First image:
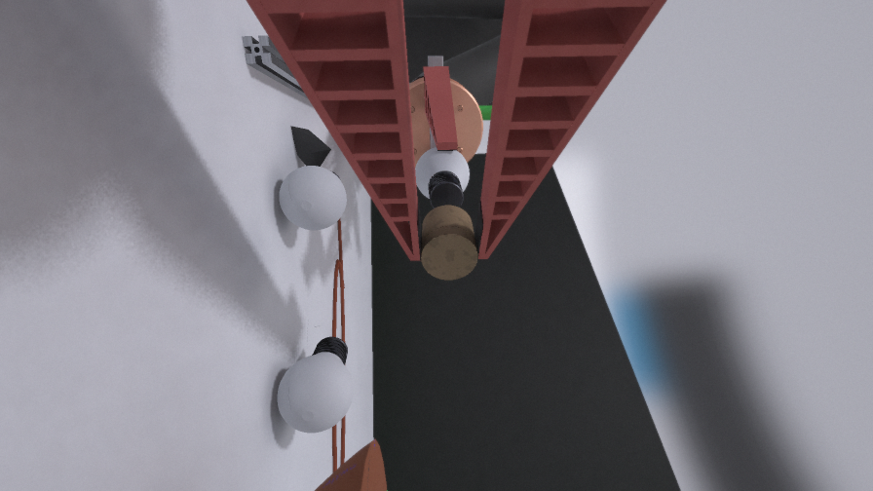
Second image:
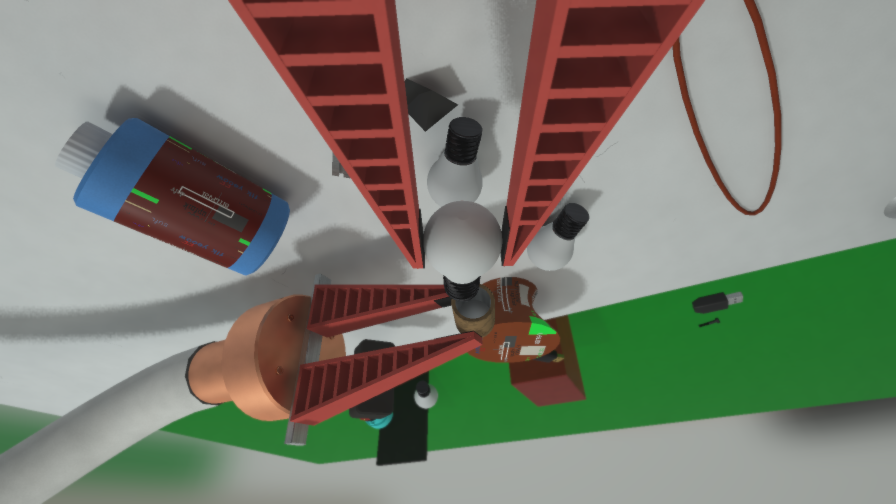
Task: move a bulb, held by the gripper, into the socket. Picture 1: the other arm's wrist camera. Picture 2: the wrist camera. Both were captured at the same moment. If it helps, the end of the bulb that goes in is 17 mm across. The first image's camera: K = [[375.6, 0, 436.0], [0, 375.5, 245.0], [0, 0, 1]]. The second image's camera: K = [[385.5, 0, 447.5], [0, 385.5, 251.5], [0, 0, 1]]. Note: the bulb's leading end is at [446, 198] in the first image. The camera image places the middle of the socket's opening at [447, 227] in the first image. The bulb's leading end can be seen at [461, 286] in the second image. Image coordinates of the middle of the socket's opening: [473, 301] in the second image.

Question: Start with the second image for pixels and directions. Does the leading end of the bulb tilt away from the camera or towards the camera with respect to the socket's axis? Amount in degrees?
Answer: 2 deg towards
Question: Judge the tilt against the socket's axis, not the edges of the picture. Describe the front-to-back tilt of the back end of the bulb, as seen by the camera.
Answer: Leaning away from the camera
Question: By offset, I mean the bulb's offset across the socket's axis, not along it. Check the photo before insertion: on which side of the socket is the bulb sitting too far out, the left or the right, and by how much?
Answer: The left, 4.7 mm
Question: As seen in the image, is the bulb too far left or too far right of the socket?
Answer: Too far left
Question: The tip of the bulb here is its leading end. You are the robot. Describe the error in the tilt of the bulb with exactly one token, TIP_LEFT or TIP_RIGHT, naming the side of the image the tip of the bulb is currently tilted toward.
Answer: TIP_LEFT
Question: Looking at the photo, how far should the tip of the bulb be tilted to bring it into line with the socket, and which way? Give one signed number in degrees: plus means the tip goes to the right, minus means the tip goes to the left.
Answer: 5°
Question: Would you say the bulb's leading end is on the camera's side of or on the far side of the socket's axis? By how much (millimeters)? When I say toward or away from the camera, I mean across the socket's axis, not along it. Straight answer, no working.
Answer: 0.2 mm to the camera's side
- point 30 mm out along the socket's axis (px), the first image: [445, 197]
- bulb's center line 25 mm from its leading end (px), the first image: [443, 181]
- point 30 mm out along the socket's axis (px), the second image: [470, 273]
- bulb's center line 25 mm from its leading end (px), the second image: [462, 256]
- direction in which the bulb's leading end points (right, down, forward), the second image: [0.02, 0.57, 0.82]
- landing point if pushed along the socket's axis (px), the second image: [464, 303]
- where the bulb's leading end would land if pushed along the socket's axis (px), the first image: [448, 217]
